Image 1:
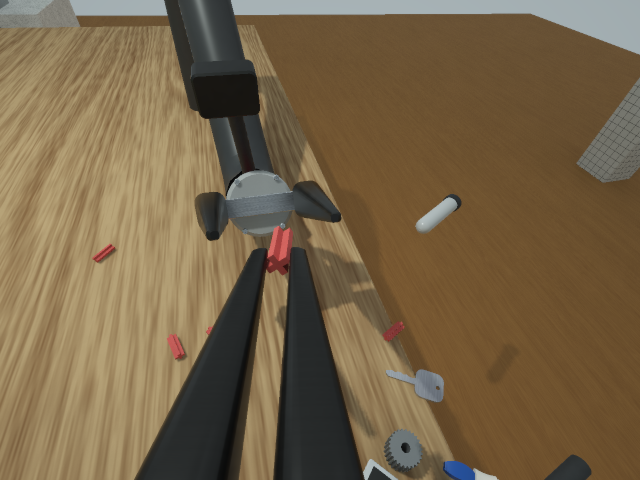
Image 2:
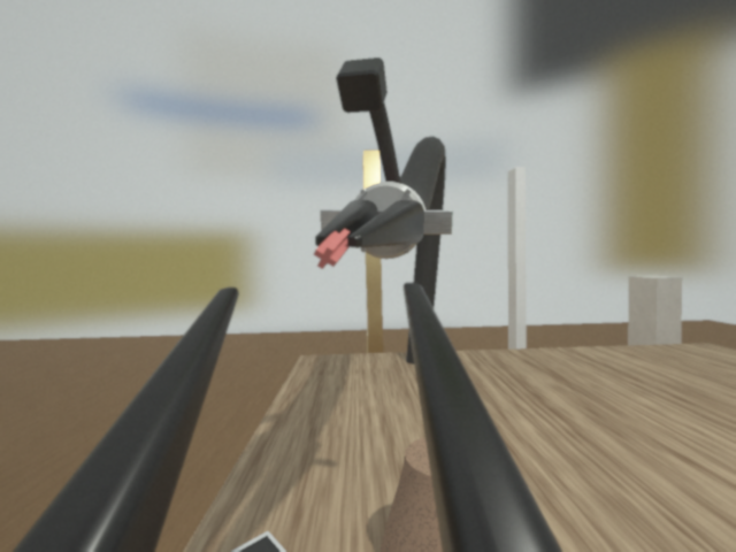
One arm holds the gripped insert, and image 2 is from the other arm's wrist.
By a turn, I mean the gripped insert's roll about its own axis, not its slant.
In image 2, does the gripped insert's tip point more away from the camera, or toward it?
Toward

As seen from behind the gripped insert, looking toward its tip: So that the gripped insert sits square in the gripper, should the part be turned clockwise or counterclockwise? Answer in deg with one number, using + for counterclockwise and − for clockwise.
-31
